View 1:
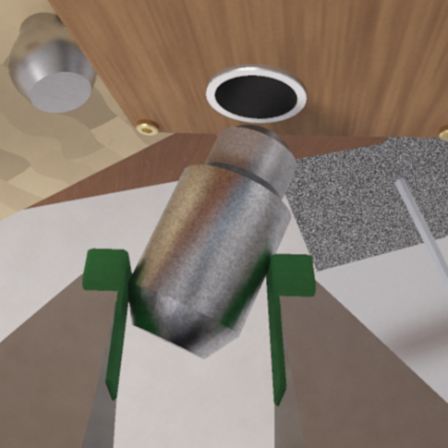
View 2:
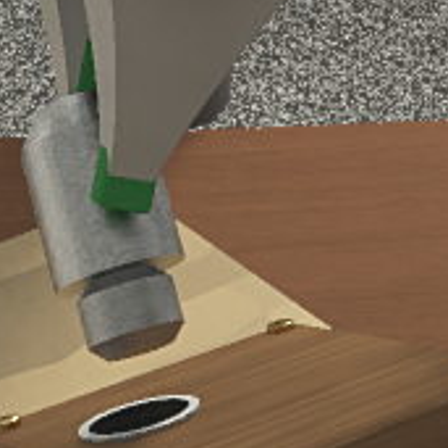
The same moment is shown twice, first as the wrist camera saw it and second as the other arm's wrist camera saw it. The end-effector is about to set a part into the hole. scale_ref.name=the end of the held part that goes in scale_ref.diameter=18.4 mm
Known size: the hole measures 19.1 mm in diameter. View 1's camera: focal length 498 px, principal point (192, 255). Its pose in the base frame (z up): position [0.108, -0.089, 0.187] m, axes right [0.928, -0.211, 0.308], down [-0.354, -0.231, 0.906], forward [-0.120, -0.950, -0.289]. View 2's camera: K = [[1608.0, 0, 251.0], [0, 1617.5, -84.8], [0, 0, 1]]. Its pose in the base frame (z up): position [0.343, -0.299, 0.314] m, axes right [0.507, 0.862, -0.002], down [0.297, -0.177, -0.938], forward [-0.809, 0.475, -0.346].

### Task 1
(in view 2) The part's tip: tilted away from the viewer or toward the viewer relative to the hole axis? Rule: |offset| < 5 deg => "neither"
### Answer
toward

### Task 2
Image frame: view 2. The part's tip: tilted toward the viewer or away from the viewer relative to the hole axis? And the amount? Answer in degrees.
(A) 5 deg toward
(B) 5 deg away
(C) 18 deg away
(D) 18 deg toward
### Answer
D

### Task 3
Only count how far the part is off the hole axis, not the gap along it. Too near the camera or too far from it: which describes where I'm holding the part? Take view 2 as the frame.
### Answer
Too near the camera.

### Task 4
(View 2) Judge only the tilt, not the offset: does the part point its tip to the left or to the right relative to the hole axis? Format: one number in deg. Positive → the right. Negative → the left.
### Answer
2

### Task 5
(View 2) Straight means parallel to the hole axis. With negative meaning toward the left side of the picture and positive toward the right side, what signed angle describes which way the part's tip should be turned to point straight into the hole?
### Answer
-2°

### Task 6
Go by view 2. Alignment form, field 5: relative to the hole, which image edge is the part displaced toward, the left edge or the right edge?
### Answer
Right edge

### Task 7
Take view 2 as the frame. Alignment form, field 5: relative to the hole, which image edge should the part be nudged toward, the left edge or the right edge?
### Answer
Left edge
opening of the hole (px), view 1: (255, 98)
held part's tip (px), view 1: (262, 142)
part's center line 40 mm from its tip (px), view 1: (184, 307)
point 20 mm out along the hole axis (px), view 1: (246, 180)
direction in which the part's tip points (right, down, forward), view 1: [0.42, -0.89, 0.19]
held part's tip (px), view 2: (140, 351)
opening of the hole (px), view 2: (138, 416)
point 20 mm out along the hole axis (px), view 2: (115, 308)
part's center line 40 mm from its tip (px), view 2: (85, 143)
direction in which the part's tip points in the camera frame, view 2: [0.29, 0.90, -0.33]
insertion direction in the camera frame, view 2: [0.22, 0.97, -0.04]
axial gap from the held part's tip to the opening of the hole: 11.7 mm
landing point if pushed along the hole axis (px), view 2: (154, 414)
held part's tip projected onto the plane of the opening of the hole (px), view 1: (267, 93)

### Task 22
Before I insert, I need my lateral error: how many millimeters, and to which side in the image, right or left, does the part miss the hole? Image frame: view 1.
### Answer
2.5 mm, right

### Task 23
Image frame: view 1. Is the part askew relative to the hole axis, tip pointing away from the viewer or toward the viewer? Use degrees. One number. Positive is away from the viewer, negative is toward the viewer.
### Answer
2
